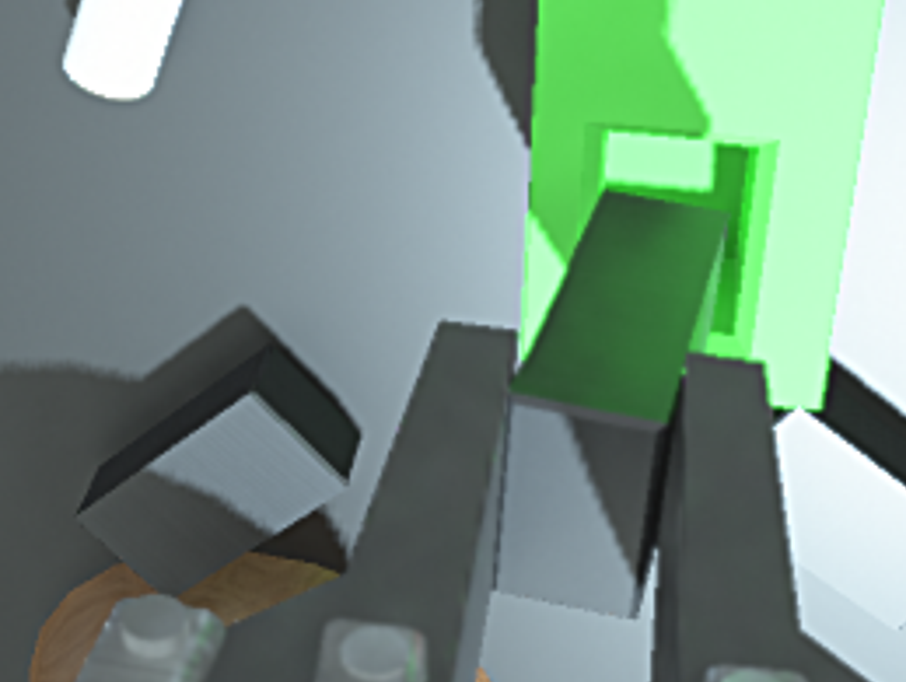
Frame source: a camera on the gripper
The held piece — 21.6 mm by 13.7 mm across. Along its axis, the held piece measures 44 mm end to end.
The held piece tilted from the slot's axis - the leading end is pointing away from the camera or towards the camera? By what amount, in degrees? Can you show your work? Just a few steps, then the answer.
Leading end at (654, 286)
30 mm back along its center line: (602, 431)
If it were straight, that would be at (641, 452)
The difference has a component of 15.6 px towards the camera
At about 8.5 px/mm, that's 15.6 / 8.5 = 1.8 mm
Its rear end leans asin(1.8 / 30) = 3° that way, so its leading end points away from the camera
So: Away, 3°

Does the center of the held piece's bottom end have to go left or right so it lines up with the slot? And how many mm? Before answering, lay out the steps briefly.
Leading end at (654, 286), slot at (670, 245)
Gap along the axis ≈ 8.9 mm
Pushed straight in, it lands at (657, 245)
Its miss has a component of 13.1 px left
Scale that way ≈ 8.78 px/mm
Offset = 13.1 / 8.78 = 1.5 mm
So: Right, 1.5 mm

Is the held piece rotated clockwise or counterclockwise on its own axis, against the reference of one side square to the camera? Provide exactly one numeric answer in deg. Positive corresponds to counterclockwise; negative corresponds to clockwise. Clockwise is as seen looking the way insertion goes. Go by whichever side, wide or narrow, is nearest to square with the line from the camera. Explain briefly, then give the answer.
Across its leading end, its midline runs from (599, 275) to (709, 296)
Square to the camera, that would run from (601, 267) to (707, 305)
So it's rolled about 10° counterclockwise
So: 10

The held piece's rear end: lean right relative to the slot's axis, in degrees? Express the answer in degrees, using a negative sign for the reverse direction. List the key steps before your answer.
Leading end at (654, 286)
30 mm back along its center line: (602, 431)
If it were straight, that would be at (641, 452)
The difference has a component of 40.4 px left
At about 10.64 px/mm, that's 40.4 / 10.64 = 3.8 mm
Its rear end leans asin(3.8 / 30) = 7° that way, so its leading end points right
So: -7

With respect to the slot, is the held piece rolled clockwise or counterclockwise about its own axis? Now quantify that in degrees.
Clockwise, 2°
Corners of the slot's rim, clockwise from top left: (601, 139), (759, 154), (735, 345), (587, 331)
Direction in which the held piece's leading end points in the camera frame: [0.12, -0.44, 0.89]
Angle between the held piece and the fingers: 8°
